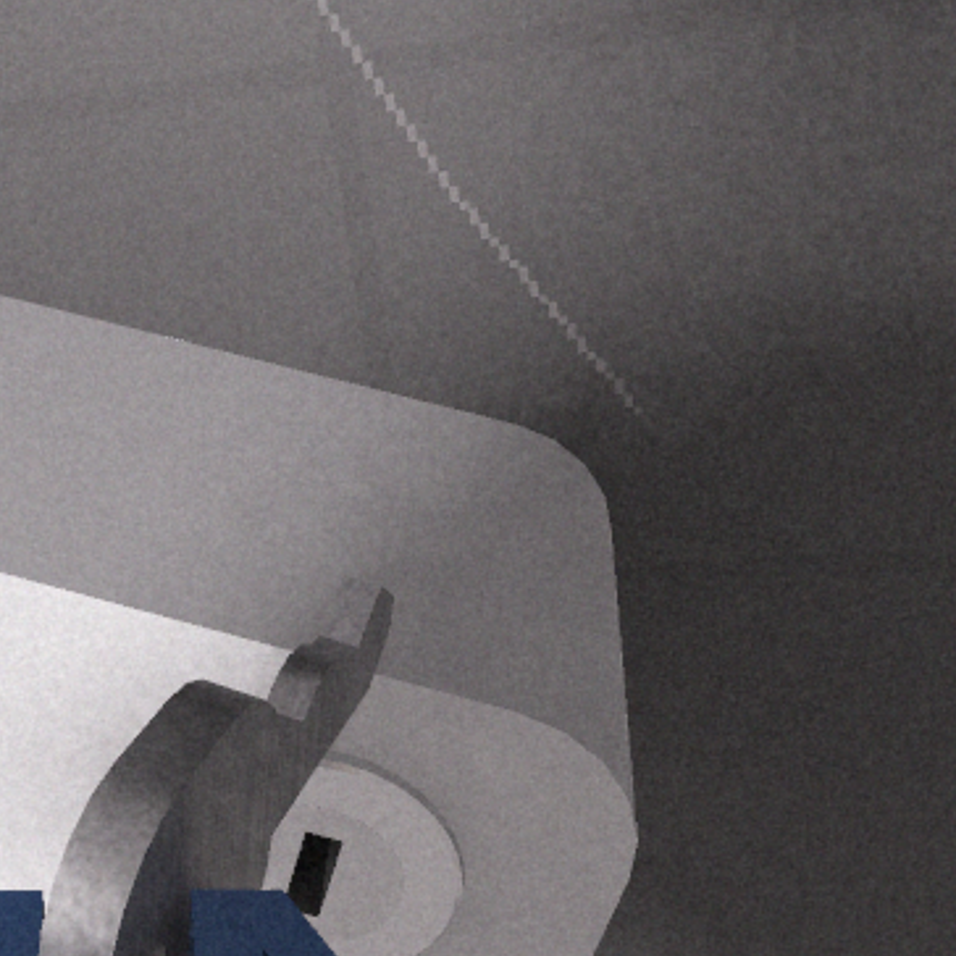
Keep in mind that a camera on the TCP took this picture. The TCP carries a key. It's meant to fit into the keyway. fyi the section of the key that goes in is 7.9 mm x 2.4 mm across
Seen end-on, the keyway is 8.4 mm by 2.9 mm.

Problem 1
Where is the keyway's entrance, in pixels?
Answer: (312, 874)
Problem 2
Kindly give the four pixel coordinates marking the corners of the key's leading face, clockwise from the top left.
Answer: (358, 585), (394, 596), (390, 627), (354, 617)
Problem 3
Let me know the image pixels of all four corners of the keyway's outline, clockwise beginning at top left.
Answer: (305, 830), (343, 841), (318, 917), (282, 906)
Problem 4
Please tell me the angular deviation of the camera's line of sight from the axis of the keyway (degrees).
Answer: 46
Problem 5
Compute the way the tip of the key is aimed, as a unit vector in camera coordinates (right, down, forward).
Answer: [0.47, -0.39, 0.79]
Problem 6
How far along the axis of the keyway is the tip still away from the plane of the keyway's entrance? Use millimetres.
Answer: 6 mm
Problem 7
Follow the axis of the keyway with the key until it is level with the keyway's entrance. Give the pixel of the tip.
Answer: (381, 556)
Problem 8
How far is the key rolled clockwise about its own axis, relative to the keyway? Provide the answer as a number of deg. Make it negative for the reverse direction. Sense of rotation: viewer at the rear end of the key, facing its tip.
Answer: -9
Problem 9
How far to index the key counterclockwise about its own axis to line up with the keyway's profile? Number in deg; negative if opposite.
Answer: -9
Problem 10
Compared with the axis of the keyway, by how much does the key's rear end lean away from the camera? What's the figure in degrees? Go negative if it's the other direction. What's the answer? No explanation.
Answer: -3
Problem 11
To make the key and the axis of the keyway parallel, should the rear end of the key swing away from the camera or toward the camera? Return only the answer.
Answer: Away
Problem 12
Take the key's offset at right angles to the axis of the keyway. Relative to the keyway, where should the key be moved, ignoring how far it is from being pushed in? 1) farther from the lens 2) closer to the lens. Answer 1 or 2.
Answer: 1
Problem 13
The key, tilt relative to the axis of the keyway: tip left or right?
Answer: Right
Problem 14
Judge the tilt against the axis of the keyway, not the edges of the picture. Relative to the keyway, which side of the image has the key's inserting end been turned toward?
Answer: Right
